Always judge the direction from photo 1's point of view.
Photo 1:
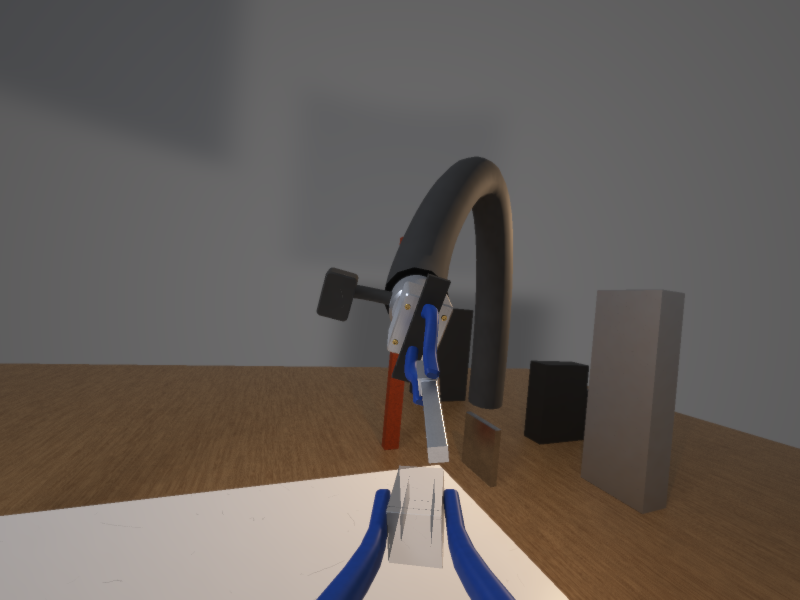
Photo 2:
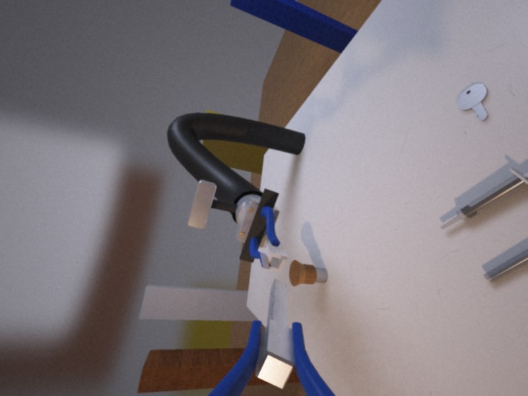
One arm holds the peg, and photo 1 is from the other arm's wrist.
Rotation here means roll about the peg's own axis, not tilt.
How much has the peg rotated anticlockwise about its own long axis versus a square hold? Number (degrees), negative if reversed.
24
